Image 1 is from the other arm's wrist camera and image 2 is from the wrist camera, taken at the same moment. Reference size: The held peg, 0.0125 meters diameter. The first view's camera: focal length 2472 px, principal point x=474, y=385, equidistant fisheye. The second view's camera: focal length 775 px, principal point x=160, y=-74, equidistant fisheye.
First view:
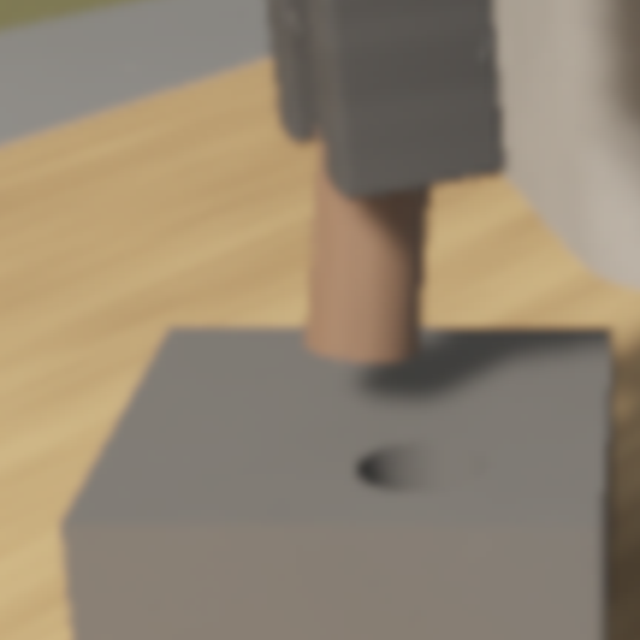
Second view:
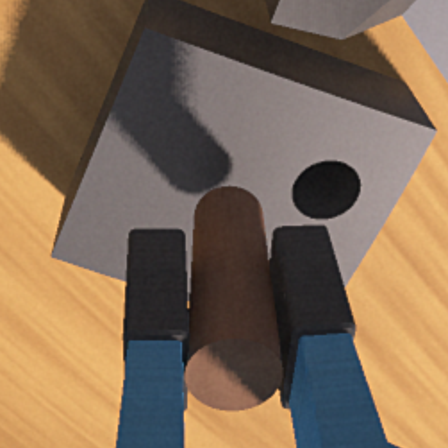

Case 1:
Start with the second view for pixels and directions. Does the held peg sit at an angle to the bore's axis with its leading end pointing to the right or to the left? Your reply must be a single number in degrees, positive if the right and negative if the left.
1
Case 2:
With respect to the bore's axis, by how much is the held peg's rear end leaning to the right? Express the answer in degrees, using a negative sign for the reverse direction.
-1
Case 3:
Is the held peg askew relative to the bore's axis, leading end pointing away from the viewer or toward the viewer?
Away
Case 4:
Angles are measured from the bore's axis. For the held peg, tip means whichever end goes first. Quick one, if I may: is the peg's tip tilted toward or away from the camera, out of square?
Away
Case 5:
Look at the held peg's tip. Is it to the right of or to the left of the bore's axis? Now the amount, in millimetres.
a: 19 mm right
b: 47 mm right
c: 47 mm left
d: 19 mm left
d
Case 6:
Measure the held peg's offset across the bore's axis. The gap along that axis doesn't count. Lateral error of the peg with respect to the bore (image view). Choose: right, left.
Left
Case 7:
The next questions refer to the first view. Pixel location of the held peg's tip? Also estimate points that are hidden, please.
x=362, y=345
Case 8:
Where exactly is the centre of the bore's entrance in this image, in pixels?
x=420, y=466
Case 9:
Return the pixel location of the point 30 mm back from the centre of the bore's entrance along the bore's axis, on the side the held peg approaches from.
x=410, y=183
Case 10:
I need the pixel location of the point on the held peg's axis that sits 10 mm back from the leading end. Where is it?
x=368, y=255
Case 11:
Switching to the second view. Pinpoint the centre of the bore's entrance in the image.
x=326, y=190
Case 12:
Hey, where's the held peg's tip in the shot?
x=228, y=216
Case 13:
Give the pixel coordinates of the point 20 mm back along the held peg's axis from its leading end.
x=230, y=273
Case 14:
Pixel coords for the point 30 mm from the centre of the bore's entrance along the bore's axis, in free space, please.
x=357, y=288
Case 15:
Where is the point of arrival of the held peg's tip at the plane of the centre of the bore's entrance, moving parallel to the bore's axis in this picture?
x=226, y=196
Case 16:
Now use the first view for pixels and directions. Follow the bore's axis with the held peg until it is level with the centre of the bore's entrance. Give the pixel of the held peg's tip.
x=365, y=405
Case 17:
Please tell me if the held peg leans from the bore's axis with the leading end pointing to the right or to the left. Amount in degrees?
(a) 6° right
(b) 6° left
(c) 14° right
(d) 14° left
b
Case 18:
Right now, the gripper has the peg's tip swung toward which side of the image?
Left
